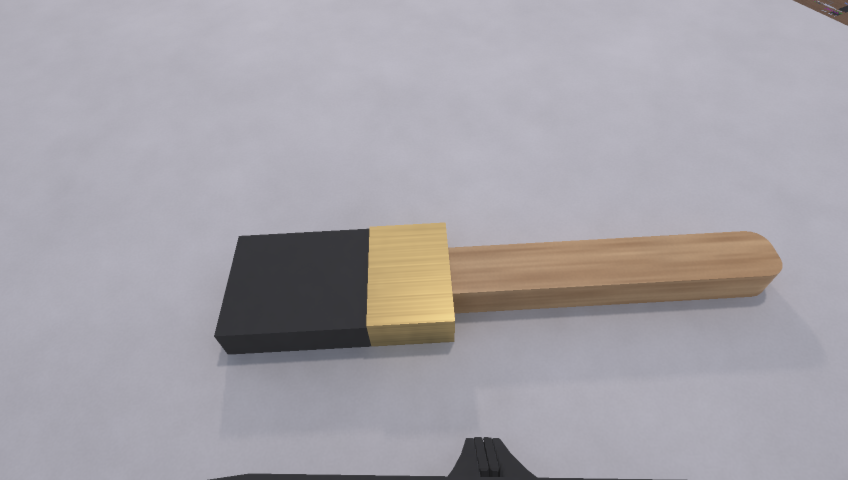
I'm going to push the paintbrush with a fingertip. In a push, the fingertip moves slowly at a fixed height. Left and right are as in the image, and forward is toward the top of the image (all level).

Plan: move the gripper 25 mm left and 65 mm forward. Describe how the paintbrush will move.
It slides, and turns clockwise by about 20° (seen from above).

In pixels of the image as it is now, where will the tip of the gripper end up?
[395, 254]

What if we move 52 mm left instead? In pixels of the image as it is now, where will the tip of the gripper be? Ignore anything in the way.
[285, 450]

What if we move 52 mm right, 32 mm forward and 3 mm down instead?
[644, 341]
